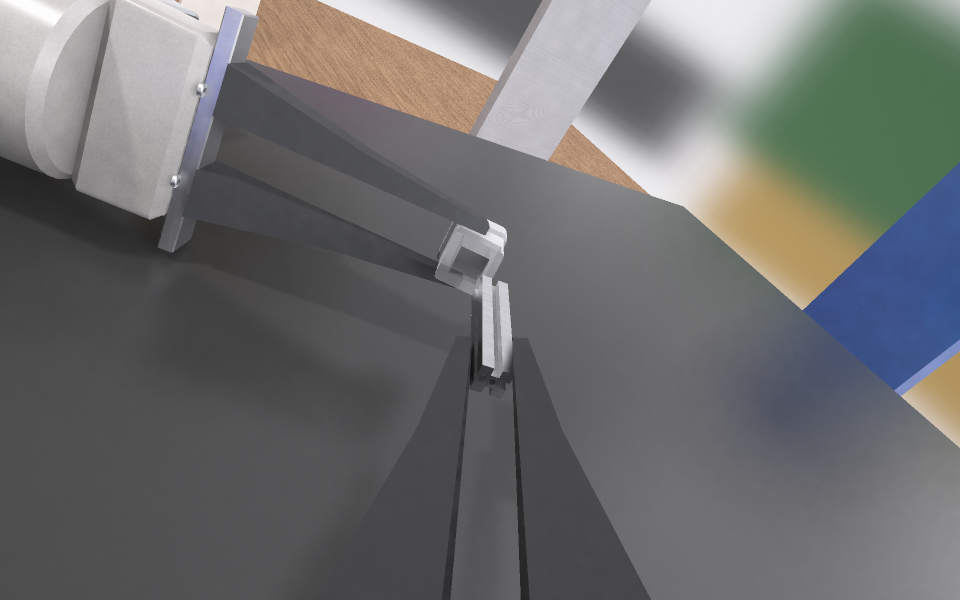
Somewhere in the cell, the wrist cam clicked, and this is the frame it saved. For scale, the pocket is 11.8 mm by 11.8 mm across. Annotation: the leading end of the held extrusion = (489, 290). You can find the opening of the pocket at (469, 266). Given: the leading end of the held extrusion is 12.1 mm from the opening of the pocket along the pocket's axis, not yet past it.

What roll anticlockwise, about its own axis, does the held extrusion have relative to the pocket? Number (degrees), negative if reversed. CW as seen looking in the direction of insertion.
3

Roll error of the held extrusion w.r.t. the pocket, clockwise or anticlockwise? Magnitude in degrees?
3 degrees anticlockwise
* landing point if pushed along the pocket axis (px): (490, 278)
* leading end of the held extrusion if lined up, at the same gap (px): (467, 276)
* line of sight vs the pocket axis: 19 degrees
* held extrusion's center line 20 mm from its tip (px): (490, 322)

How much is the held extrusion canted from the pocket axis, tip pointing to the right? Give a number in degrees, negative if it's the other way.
-3

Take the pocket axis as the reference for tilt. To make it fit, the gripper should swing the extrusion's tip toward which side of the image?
Right

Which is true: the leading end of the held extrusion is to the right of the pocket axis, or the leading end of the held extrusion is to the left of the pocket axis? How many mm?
9 mm right

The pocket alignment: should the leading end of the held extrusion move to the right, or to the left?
left

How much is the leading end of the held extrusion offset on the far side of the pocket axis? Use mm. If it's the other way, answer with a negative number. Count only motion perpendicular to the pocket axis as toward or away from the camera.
4

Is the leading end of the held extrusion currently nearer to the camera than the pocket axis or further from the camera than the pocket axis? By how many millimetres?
4 mm further

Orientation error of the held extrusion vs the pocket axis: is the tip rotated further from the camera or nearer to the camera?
nearer

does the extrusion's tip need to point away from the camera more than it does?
yes
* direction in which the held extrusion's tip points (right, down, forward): [0.00, -0.54, 0.84]

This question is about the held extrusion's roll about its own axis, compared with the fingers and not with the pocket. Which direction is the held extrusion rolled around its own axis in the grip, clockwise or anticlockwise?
clockwise
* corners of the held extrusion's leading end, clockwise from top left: (482, 274), (507, 283), (496, 305), (471, 296)
